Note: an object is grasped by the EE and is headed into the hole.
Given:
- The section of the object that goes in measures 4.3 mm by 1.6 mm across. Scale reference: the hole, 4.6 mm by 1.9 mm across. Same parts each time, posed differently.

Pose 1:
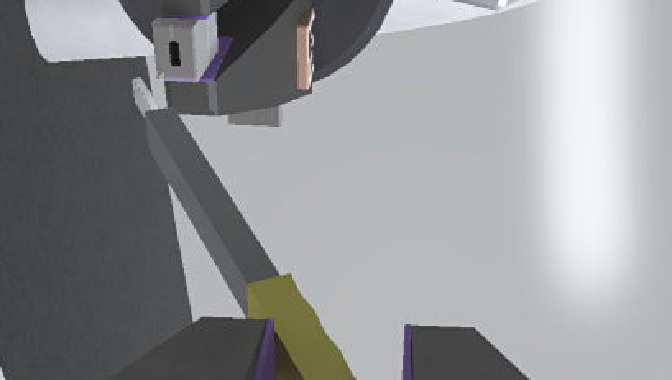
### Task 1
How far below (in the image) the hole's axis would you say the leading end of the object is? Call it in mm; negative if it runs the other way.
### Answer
-1.5
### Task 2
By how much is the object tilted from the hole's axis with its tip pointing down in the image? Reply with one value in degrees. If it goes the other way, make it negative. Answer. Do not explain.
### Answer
-14
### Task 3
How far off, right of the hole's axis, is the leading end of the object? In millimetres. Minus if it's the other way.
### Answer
0.0

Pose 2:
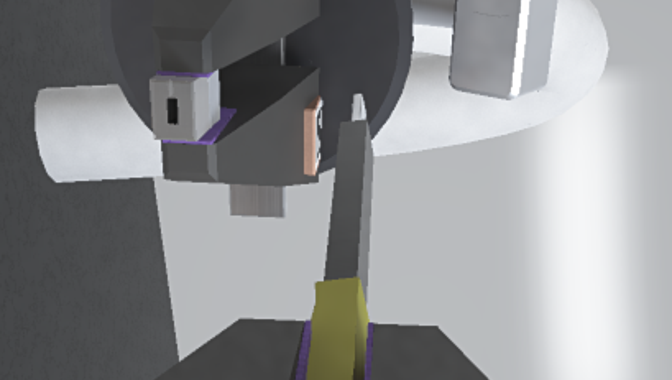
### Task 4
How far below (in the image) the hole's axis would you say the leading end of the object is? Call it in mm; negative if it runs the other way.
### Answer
-1.1
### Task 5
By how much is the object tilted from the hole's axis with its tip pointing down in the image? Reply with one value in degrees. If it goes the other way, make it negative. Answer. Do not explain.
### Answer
-18
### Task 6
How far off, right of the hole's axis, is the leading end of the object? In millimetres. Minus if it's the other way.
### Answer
32.8

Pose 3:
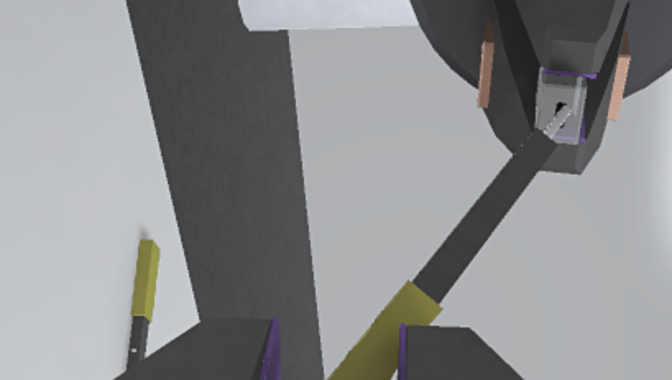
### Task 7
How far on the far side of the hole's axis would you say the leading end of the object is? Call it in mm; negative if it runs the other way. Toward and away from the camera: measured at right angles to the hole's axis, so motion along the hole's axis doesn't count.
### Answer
-2.2
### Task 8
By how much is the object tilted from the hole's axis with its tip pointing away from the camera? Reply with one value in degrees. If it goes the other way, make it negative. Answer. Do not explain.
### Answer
-6
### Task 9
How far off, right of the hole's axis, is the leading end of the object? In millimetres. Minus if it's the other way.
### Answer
0.3

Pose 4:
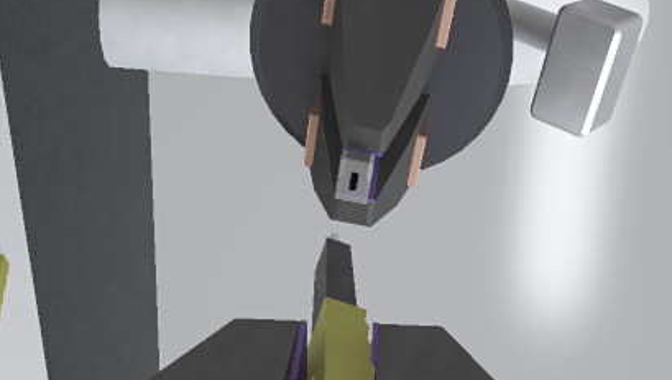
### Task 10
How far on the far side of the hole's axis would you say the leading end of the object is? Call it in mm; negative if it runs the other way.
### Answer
-4.8
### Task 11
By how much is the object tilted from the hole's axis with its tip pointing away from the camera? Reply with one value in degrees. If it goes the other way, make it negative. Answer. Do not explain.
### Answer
14
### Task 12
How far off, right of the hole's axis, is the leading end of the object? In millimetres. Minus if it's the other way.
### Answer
-1.8
